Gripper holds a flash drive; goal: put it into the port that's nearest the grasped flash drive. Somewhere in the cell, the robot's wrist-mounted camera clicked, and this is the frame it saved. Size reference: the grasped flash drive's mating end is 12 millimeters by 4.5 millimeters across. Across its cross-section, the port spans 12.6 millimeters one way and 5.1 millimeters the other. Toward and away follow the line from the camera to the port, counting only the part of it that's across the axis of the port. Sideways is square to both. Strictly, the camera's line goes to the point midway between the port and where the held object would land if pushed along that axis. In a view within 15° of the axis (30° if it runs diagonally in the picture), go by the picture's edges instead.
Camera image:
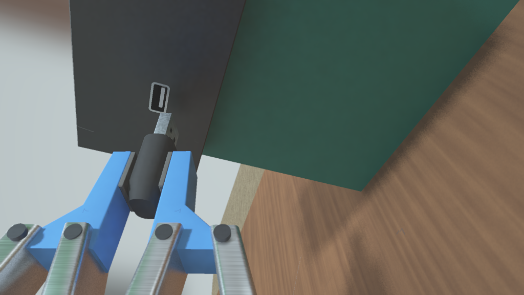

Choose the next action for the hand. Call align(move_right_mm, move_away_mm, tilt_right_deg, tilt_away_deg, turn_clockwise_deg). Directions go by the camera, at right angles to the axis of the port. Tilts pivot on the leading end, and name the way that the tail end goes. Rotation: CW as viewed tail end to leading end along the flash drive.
align(-6.8, -3.2, -1, -7, 19)

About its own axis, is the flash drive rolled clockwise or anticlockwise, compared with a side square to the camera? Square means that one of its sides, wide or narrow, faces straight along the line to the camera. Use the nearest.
Anticlockwise
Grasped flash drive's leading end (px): (170, 123)
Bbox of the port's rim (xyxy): [150, 83, 167, 112]
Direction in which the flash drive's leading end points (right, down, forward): [0.06, -0.77, 0.63]
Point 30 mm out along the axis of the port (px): (137, 154)

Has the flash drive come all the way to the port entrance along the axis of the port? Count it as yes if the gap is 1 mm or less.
No
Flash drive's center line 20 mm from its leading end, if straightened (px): (157, 162)
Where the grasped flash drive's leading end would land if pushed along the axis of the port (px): (174, 110)
